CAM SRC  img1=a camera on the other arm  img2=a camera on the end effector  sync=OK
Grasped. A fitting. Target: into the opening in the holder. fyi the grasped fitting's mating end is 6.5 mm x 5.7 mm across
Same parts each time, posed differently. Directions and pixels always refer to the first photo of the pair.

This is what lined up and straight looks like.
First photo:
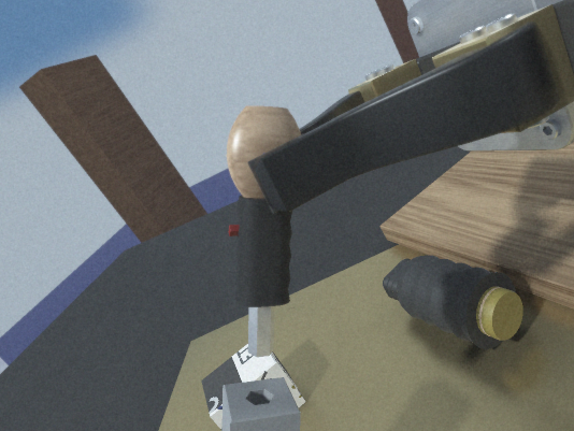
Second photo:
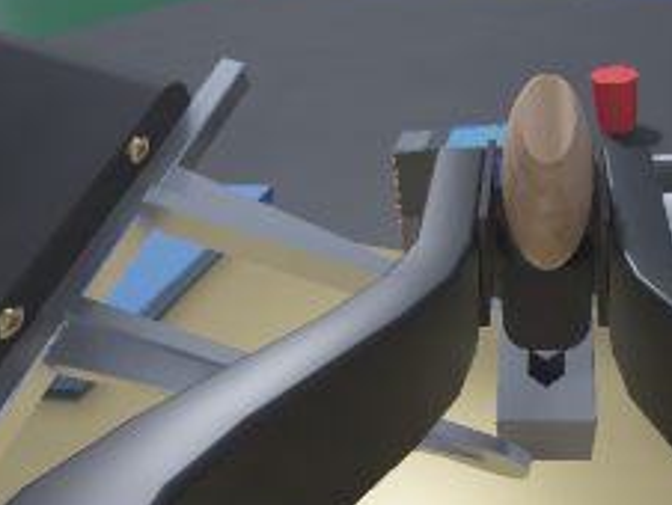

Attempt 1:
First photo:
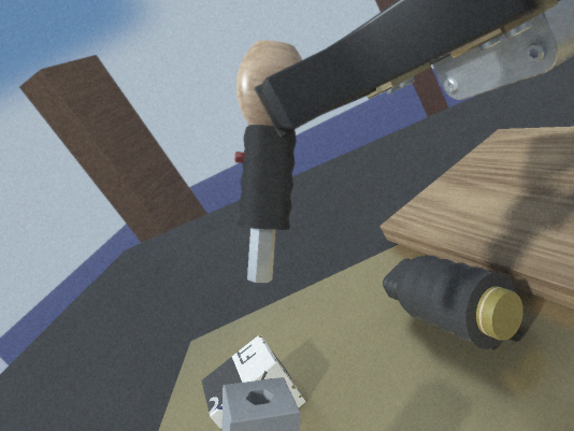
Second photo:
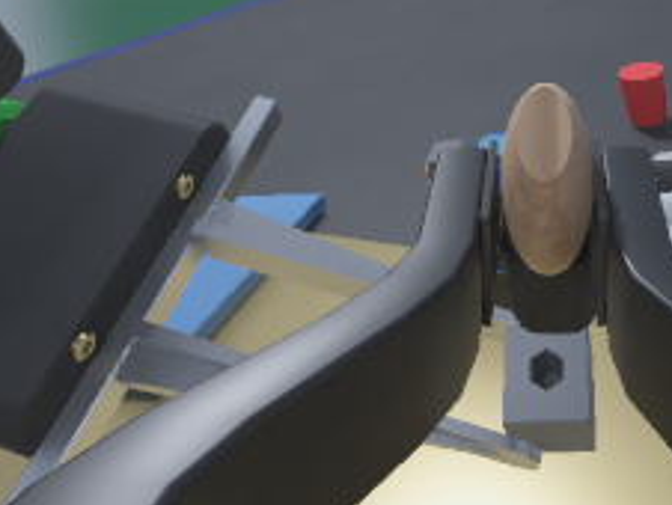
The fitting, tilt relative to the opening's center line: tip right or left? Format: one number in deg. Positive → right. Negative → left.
-3

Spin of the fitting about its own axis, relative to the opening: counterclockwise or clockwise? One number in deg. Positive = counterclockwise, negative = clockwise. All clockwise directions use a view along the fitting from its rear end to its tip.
0

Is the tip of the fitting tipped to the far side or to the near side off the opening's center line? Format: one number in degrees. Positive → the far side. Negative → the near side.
-4
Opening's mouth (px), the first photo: (259, 396)
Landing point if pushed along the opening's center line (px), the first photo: (257, 387)

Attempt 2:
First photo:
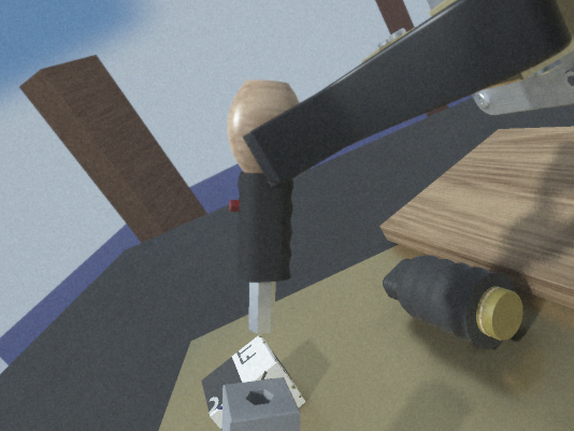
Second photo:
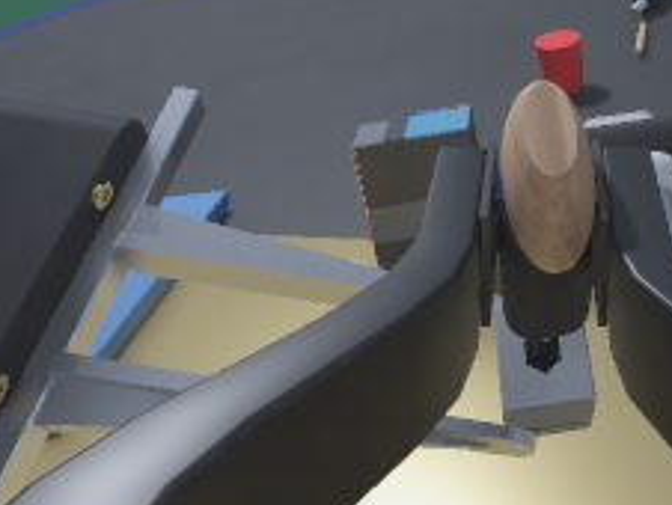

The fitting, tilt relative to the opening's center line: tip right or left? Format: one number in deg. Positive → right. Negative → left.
0

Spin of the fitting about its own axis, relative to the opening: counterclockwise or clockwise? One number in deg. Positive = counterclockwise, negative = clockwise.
0

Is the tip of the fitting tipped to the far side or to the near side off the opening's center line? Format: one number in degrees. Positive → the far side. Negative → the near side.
0
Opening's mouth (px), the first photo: (259, 396)
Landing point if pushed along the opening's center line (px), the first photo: (259, 396)
